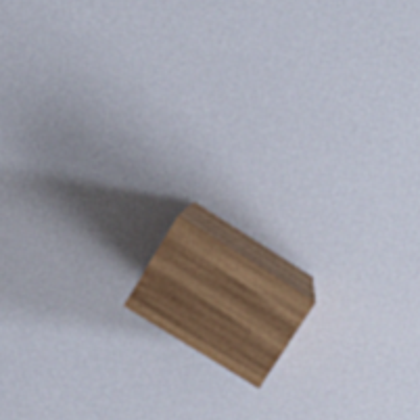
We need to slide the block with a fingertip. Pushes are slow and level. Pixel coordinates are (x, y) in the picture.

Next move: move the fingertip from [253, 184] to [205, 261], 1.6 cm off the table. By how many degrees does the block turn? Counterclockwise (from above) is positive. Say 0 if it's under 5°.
36
